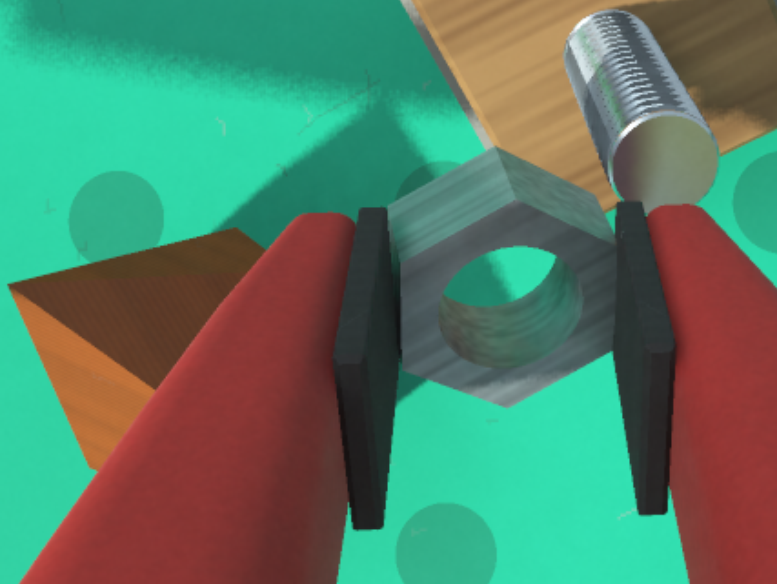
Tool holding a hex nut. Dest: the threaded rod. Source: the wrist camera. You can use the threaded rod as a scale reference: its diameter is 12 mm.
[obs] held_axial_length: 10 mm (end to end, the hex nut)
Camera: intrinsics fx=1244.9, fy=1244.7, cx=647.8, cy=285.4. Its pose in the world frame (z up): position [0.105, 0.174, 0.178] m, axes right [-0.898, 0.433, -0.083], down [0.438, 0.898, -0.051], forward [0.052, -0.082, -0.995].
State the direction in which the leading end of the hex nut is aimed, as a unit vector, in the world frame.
[0.05, -0.67, -0.74]
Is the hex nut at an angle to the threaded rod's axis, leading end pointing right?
No
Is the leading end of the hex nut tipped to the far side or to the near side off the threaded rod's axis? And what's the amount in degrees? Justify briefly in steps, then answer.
If it were straight, the hex nut would be seen about 27° from end-on
It's seen about 33° from end-on
Its tail end leans 33 - 27 = 6° to the far side, so its leading end points to the near side
=> Near side, 6 degrees
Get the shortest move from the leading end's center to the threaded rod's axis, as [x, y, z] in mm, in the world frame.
[-18.2, 3.2, -2.2]
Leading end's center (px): (491, 249)
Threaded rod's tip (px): (665, 166)
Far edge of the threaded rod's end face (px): (678, 215)
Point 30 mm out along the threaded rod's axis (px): (737, 313)
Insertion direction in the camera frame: [-0.18, -0.47, 0.86]
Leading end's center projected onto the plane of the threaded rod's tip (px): (485, 215)
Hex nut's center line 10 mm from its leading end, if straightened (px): (499, 301)
